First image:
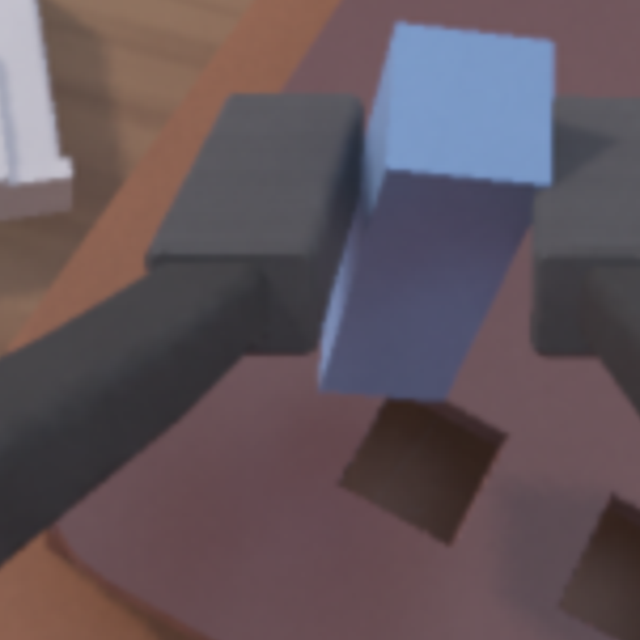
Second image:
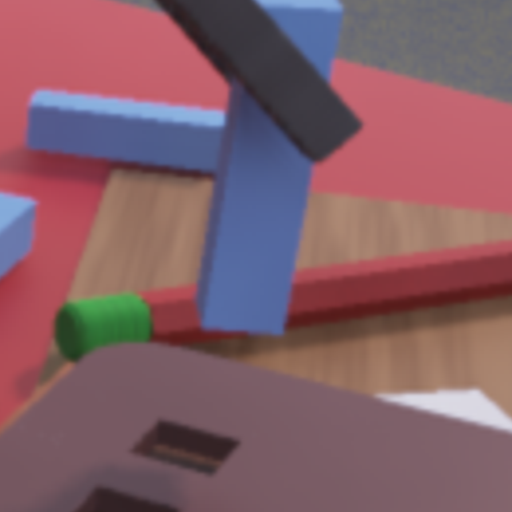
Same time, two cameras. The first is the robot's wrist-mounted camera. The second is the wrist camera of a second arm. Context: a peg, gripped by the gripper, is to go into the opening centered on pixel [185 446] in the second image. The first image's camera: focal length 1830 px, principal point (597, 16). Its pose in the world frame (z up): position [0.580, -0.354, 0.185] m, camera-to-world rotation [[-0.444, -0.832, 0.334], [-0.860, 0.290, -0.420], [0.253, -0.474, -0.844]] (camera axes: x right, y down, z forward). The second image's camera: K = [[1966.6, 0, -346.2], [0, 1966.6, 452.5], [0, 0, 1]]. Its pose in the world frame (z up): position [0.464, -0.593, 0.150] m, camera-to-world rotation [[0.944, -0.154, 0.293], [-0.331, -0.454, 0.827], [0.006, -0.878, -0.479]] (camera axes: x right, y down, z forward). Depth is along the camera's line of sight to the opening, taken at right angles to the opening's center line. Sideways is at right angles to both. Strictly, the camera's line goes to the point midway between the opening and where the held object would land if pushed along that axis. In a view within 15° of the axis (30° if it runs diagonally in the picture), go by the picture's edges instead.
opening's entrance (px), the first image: (425, 459)
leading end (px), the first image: (385, 336)
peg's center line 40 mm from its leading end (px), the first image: (465, 120)
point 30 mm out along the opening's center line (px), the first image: (494, 352)
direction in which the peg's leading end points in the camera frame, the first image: [-0.22, 0.49, 0.84]
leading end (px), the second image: (237, 316)
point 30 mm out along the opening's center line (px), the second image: (217, 238)
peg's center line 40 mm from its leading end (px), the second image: (290, 17)
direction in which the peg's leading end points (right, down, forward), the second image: [-0.03, 0.89, 0.46]
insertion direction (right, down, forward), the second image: [-0.01, 0.88, 0.48]
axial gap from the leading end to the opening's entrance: 17 mm
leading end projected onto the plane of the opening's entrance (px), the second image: (219, 426)
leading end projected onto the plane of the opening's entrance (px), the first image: (357, 396)

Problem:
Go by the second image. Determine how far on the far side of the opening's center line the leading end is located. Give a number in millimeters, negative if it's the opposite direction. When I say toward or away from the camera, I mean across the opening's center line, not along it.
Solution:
+7

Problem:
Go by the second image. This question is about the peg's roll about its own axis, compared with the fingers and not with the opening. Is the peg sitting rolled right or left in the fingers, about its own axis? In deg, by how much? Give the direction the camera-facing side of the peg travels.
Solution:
left, 1°

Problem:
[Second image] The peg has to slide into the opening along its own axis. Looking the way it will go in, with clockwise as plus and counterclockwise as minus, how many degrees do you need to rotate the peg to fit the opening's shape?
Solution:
+25°

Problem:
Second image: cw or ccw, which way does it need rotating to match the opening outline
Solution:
cw

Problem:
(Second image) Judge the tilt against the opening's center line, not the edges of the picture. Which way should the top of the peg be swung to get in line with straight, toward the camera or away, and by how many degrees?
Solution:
Toward the camera, 2°

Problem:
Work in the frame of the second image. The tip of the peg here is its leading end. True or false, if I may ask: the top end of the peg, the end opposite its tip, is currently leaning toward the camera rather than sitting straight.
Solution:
False
